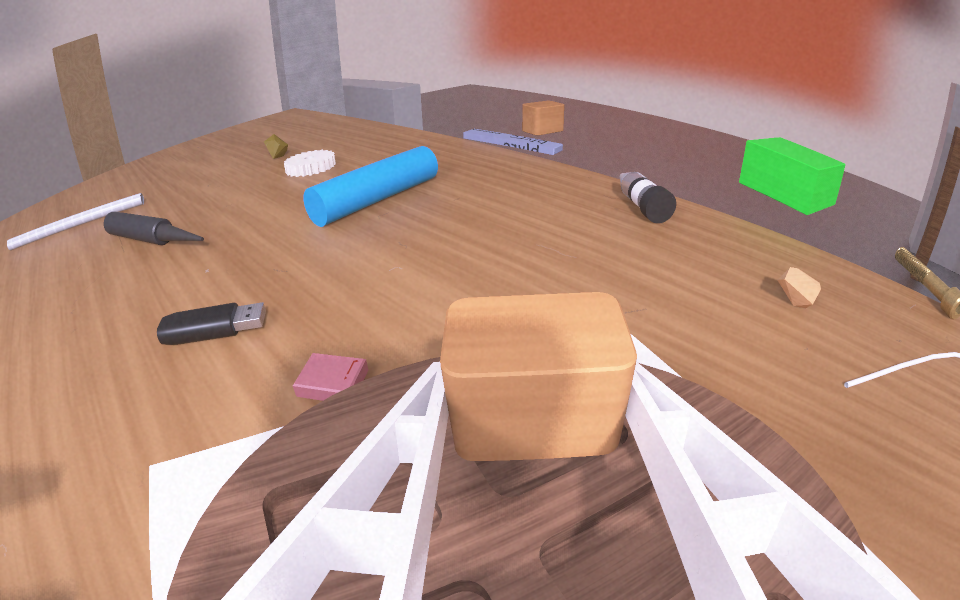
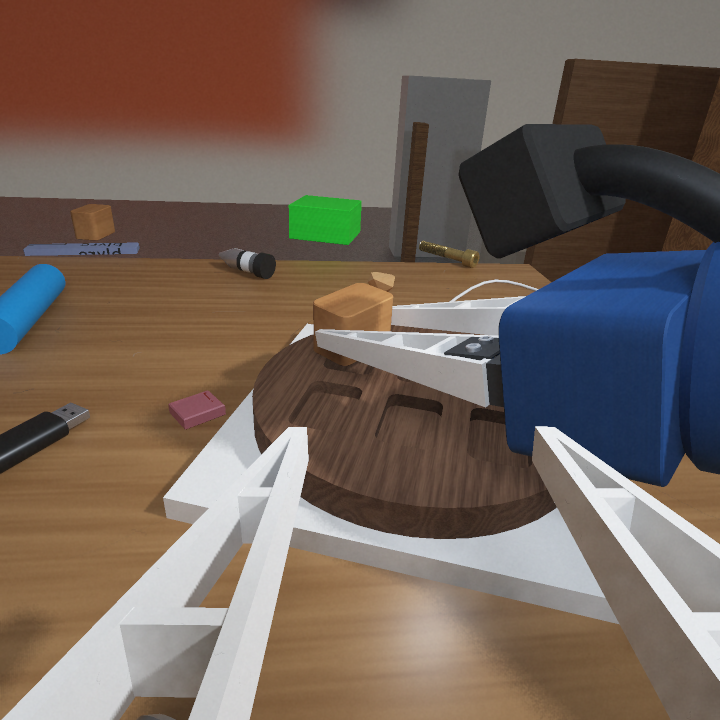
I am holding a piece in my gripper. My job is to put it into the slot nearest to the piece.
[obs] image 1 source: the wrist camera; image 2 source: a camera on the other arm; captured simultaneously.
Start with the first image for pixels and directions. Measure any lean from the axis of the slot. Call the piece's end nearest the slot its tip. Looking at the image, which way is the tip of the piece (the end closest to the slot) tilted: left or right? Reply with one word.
right
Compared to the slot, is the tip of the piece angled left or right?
Right.
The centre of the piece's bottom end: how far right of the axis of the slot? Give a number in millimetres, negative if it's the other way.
-2.5
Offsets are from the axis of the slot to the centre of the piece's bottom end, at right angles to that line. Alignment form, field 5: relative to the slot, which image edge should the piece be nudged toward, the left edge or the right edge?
Right edge
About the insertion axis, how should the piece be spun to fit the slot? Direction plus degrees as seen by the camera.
CCW 28°
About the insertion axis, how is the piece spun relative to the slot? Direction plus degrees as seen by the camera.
CW 28°
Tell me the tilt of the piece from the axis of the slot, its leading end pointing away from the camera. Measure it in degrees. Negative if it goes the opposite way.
2
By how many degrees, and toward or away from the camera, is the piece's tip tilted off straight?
2 degrees, away from the camera.
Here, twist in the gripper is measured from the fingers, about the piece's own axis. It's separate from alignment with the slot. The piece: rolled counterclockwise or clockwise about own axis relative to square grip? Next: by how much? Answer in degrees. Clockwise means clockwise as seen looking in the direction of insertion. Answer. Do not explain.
0°
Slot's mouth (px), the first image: (545, 433)
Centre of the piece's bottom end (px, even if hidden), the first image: (535, 418)
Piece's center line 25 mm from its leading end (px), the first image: (536, 331)
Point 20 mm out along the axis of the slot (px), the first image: (551, 370)
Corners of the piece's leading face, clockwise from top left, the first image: (461, 385), (603, 378), (619, 453), (456, 460)
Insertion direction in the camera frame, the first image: [0.02, 0.83, 0.56]
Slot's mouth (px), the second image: (354, 354)
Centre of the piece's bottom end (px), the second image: (352, 346)
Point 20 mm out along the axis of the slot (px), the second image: (356, 318)
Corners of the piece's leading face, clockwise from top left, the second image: (311, 350), (358, 327), (391, 342), (344, 367)
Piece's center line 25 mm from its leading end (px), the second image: (353, 299)
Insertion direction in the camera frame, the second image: [-0.05, 0.88, 0.47]
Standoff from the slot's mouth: 5.9 mm
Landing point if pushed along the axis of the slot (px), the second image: (351, 356)
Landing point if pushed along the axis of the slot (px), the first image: (534, 434)
